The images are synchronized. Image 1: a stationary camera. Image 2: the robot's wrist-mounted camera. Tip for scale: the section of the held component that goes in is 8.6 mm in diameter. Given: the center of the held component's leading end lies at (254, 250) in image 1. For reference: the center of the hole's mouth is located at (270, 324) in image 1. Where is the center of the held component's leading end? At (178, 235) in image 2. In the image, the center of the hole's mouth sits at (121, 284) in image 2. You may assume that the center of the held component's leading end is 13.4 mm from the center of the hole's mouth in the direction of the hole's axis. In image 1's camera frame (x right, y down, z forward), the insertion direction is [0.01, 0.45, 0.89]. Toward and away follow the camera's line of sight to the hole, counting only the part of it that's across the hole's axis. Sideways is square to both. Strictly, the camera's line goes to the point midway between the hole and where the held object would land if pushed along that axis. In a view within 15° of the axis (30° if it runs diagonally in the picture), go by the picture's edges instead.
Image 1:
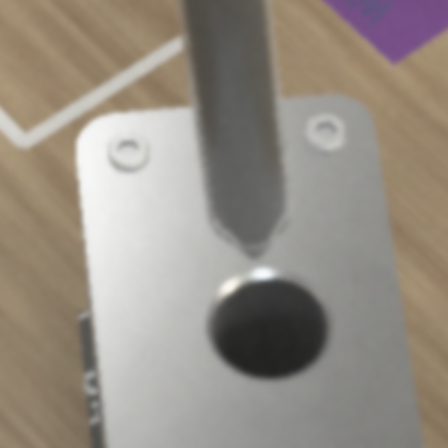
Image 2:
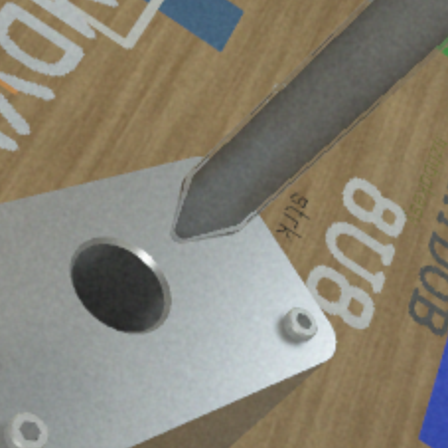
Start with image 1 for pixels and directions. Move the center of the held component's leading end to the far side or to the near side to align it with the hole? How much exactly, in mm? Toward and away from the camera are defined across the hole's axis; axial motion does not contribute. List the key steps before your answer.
Image 1: tip at (254, 250), hole at (270, 324)
Image 2: tip at (178, 235), hole at (121, 284)
Let g be the gap along the axis, d the offset away from image 1's camera, and s the offset to the right in image 1
s ≈ -1.7 mm
In image 1 it looks 7.5 mm out along the axis: 0.5 g + 0.87 d = 7.5
In image 2 it looks 8.2 mm out along the axis: 0.71 g - 0.61 d + 0.35 s = 8.2
Solving: g = 13.3 mm, d = 1.0 mm
So: 1.0 mm to the near side
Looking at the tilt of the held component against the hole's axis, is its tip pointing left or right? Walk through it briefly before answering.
Tip at (254, 250)
30 mm back along its center line: (233, 79)
If it were straight, that would be at (257, 83)
The difference has a component of 23.7 px left
At about 10.73 px/mm, that's 23.7 / 10.73 = 2.2 mm
Its tail end leans asin(2.2 / 30) = 4° that way, so its tip points right
So: right
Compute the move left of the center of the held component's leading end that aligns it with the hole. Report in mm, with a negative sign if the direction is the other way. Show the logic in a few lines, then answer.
Tip at (254, 250), hole at (270, 324)
Gap along the axis ≈ 13.4 mm
Pushed straight in, it lands at (253, 316)
Its miss has a component of 16.2 px left
Scale that way ≈ 9.51 px/mm
Offset = 16.2 / 9.51 = 1.7 mm
So: -1.7
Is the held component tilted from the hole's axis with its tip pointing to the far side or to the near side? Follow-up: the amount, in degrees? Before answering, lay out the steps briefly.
If it were straight, the held component would be seen about 31° from end-on
It's seen about 32° from end-on
Its tail end leans 32 - 31 = 1° to the far side, so its tip points to the near side
So: 1° to the near side
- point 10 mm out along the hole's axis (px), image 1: (271, 276)
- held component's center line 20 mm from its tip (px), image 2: (278, 141)
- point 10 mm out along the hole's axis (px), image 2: (163, 238)
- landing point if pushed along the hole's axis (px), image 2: (120, 298)
